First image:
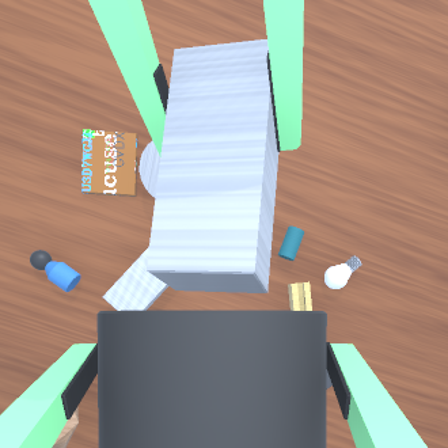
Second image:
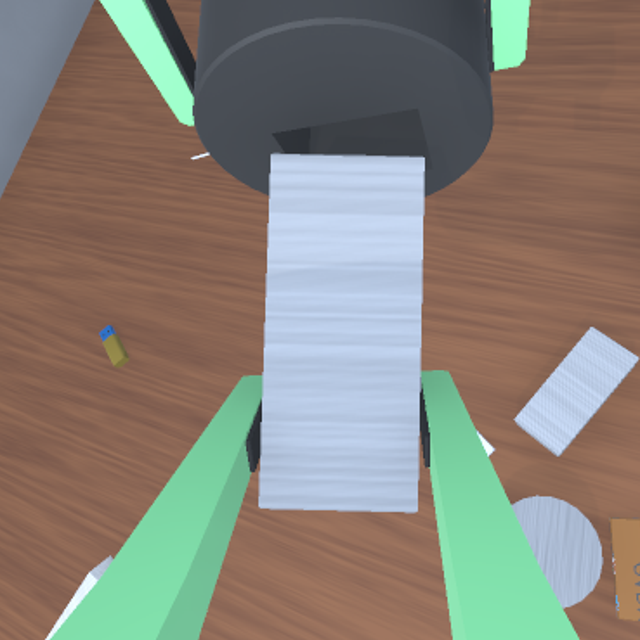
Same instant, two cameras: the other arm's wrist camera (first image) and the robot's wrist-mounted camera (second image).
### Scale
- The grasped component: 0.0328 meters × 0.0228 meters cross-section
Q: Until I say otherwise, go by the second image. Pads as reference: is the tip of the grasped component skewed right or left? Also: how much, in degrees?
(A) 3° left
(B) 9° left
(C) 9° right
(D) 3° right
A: D
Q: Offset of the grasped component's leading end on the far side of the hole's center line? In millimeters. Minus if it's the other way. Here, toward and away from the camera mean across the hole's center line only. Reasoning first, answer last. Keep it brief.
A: The second image: tip at (351, 173), hole at (357, 152)
The first image: tip at (210, 283), hole at (211, 311)
Let g be the gap along the axis, d the offset away from the second image's camera, and s the offset to the right in the second image
s ≈ -1.5 mm
In the second image it looks 4.7 mm out along the axis: 0.83 g + 0.56 d = 4.7
In the first image it looks 8.9 mm out along the axis: 1.0 g - 0.01 d = 8.9
Solving: g = 8.9 mm, d = -4.7 mm
So: -4.7
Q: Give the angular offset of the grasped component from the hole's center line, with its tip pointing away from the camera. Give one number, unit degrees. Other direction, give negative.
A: -11
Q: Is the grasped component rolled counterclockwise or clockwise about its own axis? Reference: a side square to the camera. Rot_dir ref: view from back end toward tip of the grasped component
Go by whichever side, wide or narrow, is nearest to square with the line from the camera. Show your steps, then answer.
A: Across its tip, its midline runs from (283, 172) to (418, 175)
Square to the camera, that would run from (282, 170) to (418, 176)
So it's rolled about 4° counterclockwise
So: Counterclockwise
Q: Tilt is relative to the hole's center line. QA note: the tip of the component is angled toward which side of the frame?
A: Right
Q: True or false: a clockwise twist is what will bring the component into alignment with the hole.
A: False
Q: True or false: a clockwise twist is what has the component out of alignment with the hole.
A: True
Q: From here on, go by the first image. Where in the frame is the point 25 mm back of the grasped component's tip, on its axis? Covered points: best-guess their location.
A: (217, 208)
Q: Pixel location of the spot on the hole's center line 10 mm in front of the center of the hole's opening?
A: (211, 280)
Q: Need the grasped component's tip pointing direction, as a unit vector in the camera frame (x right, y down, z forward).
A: [-0.09, 0.98, -0.15]
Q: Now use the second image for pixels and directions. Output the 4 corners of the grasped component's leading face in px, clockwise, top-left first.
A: (273, 153), (422, 156), (416, 190), (291, 188)
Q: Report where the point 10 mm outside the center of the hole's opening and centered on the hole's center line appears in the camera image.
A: (357, 188)
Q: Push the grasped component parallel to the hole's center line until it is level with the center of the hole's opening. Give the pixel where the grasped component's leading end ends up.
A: (351, 140)
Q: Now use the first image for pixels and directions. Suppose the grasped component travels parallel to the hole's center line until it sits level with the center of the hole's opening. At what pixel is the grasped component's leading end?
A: (210, 311)
